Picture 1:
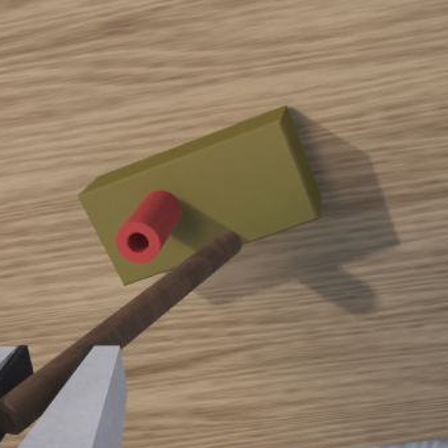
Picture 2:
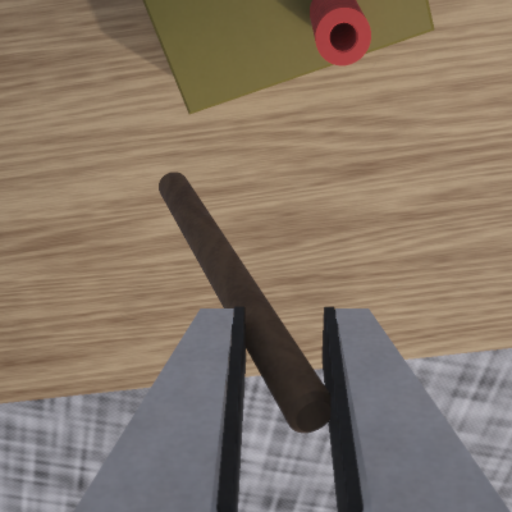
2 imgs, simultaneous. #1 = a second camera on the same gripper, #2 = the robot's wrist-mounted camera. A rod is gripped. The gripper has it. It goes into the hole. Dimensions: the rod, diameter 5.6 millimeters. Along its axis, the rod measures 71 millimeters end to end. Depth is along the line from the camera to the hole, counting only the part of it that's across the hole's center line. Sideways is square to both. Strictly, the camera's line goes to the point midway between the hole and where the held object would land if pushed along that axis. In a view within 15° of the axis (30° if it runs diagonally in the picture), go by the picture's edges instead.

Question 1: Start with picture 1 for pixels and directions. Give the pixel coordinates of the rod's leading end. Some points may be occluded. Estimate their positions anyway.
[231, 241]
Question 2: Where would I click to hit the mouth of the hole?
[137, 243]
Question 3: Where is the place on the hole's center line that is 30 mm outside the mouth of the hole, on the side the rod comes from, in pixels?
[107, 286]
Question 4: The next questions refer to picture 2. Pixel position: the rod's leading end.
[172, 184]
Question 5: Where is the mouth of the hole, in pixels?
[343, 37]
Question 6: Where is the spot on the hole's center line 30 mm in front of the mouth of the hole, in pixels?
[356, 71]
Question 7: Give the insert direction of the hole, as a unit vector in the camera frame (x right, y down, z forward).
[0.00, -0.53, 0.85]
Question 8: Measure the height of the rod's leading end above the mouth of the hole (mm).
45 mm
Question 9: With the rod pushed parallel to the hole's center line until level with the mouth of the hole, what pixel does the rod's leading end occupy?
[194, 111]
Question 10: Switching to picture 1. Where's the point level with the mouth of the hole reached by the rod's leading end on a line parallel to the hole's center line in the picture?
[255, 182]
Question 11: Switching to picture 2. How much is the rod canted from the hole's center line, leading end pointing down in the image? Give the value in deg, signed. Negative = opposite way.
1
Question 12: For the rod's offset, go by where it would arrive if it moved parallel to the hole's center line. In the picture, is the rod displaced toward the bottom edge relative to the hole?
Yes
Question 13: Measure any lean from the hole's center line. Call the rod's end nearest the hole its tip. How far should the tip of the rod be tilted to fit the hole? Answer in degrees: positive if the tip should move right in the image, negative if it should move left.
+19°
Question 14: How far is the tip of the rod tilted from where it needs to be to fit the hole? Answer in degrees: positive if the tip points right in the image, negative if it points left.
-19°
